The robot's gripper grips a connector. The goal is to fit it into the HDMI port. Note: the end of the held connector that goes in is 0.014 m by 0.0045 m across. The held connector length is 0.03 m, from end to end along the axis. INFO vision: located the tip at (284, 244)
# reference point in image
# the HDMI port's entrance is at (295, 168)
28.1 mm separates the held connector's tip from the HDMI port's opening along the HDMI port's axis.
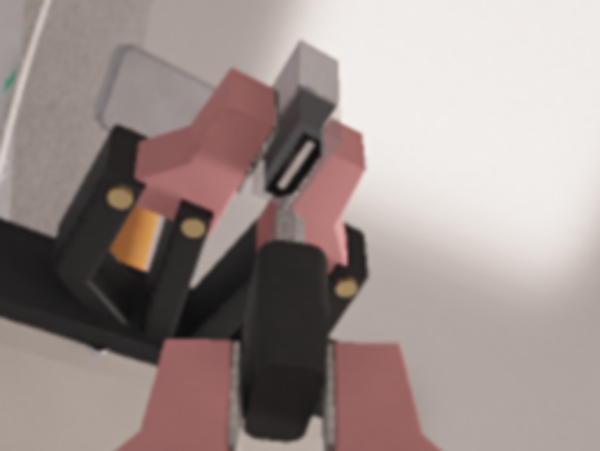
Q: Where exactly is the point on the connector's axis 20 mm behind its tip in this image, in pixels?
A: (283, 346)

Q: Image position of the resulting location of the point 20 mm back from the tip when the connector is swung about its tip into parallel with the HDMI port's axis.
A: (283, 346)

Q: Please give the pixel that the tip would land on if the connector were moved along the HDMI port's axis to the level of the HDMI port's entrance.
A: (285, 125)

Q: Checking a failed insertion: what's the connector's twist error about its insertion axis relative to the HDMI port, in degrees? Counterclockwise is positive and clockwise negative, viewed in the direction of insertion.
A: 19°

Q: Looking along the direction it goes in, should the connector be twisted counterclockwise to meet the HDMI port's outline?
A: No.

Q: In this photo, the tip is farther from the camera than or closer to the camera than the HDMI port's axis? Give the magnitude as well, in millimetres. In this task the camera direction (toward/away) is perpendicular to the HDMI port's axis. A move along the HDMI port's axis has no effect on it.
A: 8.9 mm closer

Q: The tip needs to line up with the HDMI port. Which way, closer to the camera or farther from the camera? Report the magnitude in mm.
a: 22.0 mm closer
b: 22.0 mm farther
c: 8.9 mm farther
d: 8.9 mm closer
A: c

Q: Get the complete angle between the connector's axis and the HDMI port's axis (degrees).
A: 0
